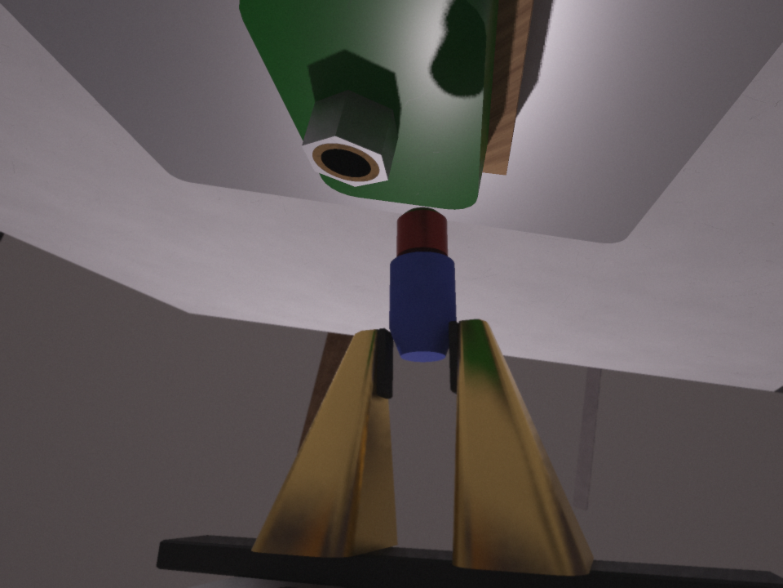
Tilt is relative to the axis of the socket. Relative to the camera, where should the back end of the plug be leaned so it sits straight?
Away from the camera
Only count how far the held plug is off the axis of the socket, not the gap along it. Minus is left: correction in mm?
-22.5 mm
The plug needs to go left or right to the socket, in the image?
Left
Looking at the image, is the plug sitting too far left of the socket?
No
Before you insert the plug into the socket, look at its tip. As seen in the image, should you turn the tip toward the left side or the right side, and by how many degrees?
The right side, 10.8 degrees
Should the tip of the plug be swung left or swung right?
It should be swung right.
